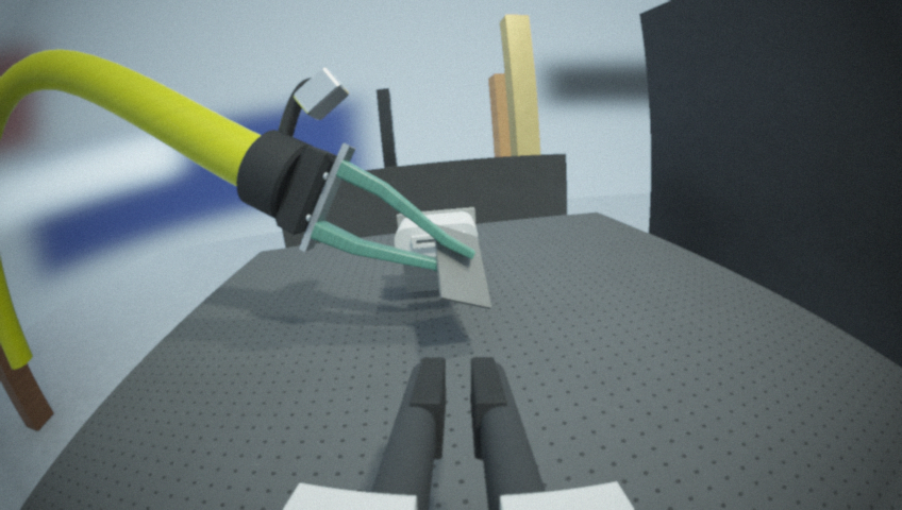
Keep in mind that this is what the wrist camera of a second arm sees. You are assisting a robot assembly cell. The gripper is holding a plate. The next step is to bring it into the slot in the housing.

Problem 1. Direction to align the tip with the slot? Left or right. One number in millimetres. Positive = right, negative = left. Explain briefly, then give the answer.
Tip at (455, 230), slot at (438, 240)
Gap along the axis ≈ 21.3 mm
Pushed straight in, it lands at (454, 224)
Its miss has a component of 15.9 px right
Scale that way ≈ 1.12 px/mm
Offset = 15.9 / 1.12 = 14.2 mm
Answer: -14.2

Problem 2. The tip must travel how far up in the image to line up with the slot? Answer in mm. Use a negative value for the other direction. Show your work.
Tip at (455, 230), slot at (438, 240)
Gap along the axis ≈ 21.3 mm
Pushed straight in, it lands at (454, 224)
Its miss has a component of 15.6 px up in the image
Scale that way ≈ 1.08 px/mm
Offset = 15.6 / 1.08 = 14.4 mm
Answer: -14.4

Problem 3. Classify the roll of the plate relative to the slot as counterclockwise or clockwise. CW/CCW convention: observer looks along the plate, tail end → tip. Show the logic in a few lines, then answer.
Across its tip, its midline runs from (433, 224) to (476, 237)
Matched to the slot, that would run from (431, 233) to (479, 228)
So it's rolled about 31° clockwise
Answer: clockwise

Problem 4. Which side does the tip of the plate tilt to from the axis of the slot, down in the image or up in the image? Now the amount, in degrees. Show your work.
Tip at (455, 230)
50 mm back along its center line: (462, 278)
If it were straight, that would be at (457, 248)
The difference has a component of 33.0 px down in the image
At about 1.31 px/mm, that's 33.0 / 1.31 = 25.2 mm
Its tail end leans asin(25.2 / 50) = 30° that way, so its tip points up in the image
Answer: up, 30°

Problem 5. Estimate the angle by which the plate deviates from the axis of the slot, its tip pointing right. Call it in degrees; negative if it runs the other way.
-5

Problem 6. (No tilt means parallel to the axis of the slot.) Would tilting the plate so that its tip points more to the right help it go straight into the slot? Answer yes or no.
yes

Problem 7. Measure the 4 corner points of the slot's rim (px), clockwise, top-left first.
(415, 240), (461, 236), (462, 240), (416, 244)

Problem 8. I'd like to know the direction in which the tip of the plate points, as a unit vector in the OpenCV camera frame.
[-0.10, -0.74, 0.66]

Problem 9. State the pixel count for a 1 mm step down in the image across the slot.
1.1

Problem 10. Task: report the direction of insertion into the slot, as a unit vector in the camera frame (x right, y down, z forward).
[-0.02, -0.31, 0.95]

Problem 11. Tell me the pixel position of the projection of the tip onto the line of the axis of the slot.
(438, 247)
